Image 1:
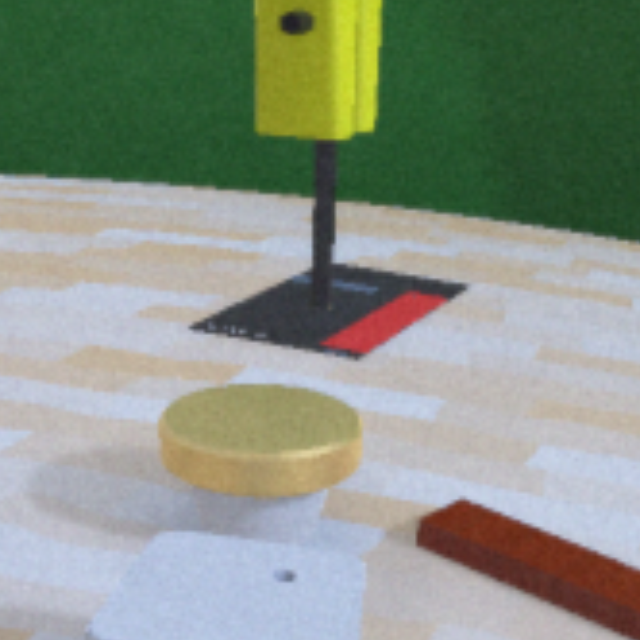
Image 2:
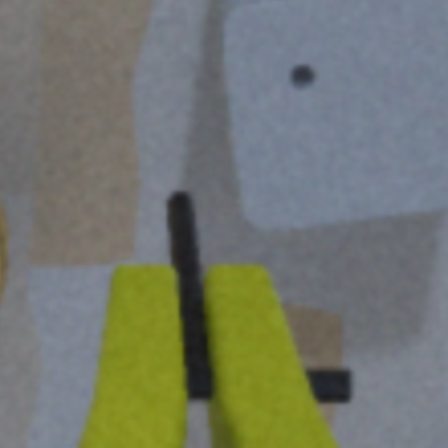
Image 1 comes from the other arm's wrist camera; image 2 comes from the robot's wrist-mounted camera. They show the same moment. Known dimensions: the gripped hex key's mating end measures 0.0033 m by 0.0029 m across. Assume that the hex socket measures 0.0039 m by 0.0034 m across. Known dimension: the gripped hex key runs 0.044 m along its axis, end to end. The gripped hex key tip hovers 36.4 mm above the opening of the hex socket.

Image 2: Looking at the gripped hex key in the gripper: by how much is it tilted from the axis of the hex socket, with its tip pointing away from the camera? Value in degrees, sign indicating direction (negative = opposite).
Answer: -0.1
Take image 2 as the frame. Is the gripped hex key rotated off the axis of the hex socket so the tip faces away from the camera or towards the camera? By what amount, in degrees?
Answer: Towards, 0.1°
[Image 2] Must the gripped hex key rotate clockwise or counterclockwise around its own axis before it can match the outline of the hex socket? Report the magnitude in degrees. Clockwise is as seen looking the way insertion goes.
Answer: Unclear from this view: somewhere between 6.0° clockwise and 35.0° counterclockwise. I'd look again from closer, or from another side.
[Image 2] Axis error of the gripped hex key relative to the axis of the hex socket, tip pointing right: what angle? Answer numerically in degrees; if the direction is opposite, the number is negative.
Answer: 0.2
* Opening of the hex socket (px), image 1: (283, 575)
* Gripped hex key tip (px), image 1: (321, 306)
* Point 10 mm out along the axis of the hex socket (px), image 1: (285, 515)
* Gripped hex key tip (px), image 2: (179, 201)
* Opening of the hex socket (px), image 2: (302, 77)
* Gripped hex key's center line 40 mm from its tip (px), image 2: (195, 369)
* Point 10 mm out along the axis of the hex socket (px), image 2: (310, 103)
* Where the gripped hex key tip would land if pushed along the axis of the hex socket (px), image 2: (168, 93)
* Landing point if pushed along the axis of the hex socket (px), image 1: (312, 524)
